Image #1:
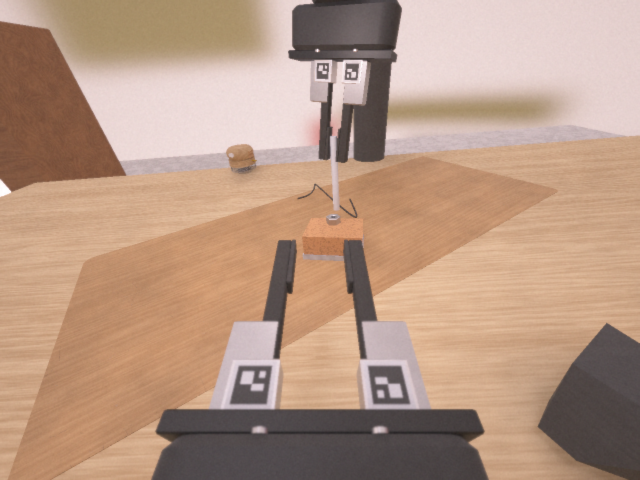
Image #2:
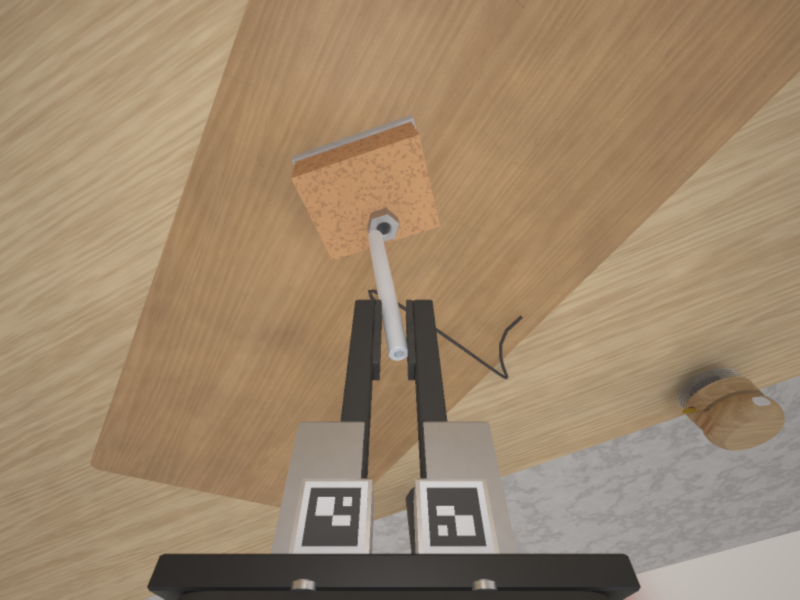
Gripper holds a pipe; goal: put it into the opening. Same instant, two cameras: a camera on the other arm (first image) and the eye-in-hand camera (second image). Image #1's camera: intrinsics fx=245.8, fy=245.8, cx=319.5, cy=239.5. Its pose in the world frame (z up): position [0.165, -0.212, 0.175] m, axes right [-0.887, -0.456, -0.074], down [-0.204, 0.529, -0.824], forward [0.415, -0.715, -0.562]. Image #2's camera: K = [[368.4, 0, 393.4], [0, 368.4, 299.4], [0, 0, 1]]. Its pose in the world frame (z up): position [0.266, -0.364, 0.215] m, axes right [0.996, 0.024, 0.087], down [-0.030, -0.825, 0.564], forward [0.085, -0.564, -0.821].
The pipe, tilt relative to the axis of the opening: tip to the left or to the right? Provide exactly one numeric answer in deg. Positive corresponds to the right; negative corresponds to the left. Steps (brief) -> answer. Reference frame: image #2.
Tip at [374, 236]
50 mm back along its center line: [388, 301]
If it were straight, that would be at [384, 299]
The difference has a component of 3.2 px to the right
At about 2.47 px/mm, that's 3.2 / 2.47 = 1.3 mm
Its back end leans asin(1.3 / 50) = 1° that way, so its tip points to the left
=> -1

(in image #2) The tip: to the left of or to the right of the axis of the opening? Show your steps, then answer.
Tip at [374, 236], opening at [383, 229]
Gap along the axis ≈ 10.5 mm
Pushed straight in, it lands at [373, 226]
Its miss has a component of 9.8 px to the left
Scale that way ≈ 1.88 px/mm
Offset = 9.8 / 1.88 = 5.2 mm
=> left

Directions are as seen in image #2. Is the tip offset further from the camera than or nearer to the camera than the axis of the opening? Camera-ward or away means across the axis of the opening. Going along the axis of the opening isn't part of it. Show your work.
Image #2: tip at [374, 236], opening at [383, 229]
Image #1: tip at [336, 209], opening at [333, 216]
Let g be the gap along the axis, d the offset away from image #2's camera, and s the offset to the right in image #2
s ≈ -5.2 mm
In image #2 it looks 2.4 mm out along the axis: 0.5 g + 0.87 d + 0.02 s = 2.4
In image #1 it looks 7.9 mm out along the axis: 0.92 g + 0.37 d + 0.11 s = 7.9
Solving: g = 10.5 mm, d = -3.1 mm
=> nearer

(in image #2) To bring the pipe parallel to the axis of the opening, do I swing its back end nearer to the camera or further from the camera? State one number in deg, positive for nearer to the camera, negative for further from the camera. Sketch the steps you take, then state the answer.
If it were straight, the pipe would be seen about 31° from end-on
It's seen about 32° from end-on
Its back end leans 32 - 31 = 1° further from the camera, so its tip points nearer to the camera
=> 1
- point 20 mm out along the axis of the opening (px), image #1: [332, 200]
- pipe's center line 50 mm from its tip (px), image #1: [334, 164]
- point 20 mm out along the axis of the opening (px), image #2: [387, 249]
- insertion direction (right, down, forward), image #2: [-0.12, -0.64, 0.76]
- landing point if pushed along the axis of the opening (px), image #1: [336, 217]
